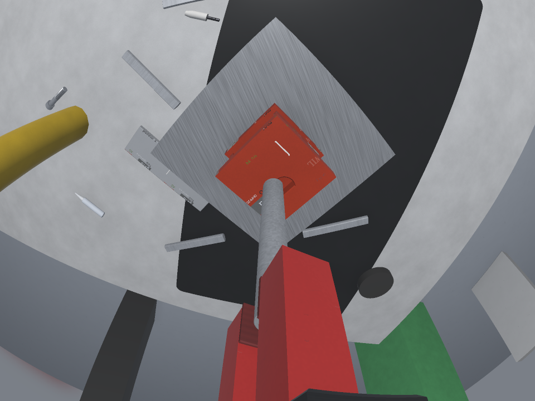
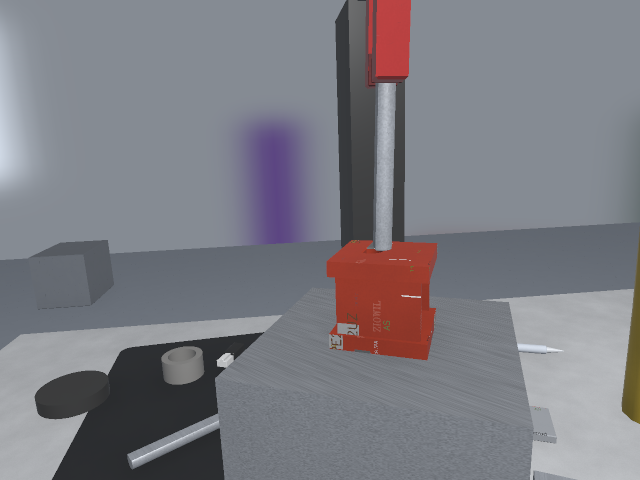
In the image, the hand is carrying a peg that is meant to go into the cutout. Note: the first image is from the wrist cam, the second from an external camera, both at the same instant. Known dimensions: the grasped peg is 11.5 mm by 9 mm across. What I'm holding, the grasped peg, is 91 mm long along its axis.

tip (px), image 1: (273,187)
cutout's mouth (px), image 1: (284,187)
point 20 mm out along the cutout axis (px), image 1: (286,205)
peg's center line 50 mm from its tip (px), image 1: (273,240)
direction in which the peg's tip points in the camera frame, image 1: [0.00, -0.46, 0.89]
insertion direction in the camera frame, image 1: [-0.02, -0.47, 0.88]
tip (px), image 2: (380,248)
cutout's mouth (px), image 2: (370,250)
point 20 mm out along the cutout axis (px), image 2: (370,211)
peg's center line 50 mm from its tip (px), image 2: (382,150)
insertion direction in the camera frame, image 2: [0.04, 0.98, 0.22]
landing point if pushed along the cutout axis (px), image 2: (380,248)
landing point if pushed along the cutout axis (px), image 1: (273,187)
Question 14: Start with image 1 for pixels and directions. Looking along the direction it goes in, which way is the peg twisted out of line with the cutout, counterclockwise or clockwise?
It's twisted 20° counterclockwise out of line.
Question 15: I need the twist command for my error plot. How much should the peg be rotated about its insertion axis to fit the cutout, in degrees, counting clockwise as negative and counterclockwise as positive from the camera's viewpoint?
-20°
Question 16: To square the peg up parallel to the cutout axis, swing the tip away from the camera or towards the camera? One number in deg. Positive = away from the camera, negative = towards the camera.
-1
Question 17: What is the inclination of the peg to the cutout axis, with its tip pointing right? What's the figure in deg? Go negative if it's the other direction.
1
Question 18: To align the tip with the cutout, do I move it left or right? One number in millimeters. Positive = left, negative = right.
-6
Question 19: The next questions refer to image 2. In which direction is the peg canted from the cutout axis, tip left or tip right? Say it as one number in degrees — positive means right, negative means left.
-1
